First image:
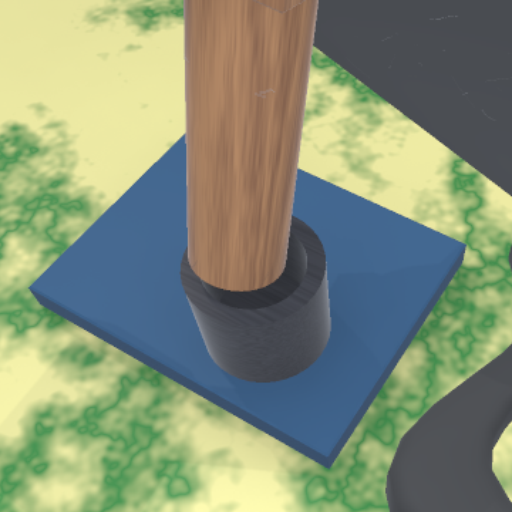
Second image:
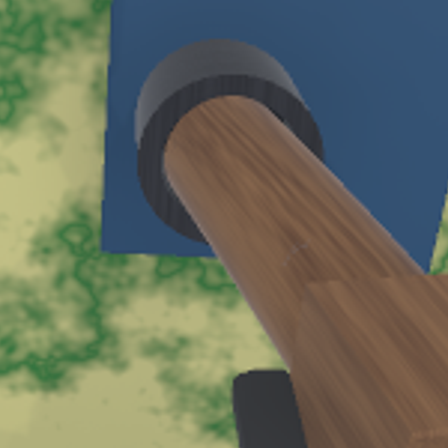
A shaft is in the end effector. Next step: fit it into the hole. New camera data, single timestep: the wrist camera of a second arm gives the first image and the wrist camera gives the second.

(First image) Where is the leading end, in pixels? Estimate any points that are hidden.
(237, 256)

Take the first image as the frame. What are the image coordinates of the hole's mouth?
(253, 264)

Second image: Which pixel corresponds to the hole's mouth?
(231, 163)

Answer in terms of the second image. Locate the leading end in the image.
(225, 153)

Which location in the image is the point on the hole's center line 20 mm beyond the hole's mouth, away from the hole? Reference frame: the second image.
(241, 200)

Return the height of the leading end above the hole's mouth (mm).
3

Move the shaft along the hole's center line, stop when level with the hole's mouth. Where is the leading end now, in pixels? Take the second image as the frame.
(223, 148)

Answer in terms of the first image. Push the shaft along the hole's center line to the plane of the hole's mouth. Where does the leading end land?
(239, 264)

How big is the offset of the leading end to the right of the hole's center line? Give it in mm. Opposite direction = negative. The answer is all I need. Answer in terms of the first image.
-4

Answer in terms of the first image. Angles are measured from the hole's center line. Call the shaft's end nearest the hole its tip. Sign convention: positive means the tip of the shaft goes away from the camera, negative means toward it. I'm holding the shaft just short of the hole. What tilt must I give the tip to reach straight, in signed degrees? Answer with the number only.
7.6

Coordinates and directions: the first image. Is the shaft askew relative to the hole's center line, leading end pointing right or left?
Left

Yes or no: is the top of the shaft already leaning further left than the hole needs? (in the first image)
no
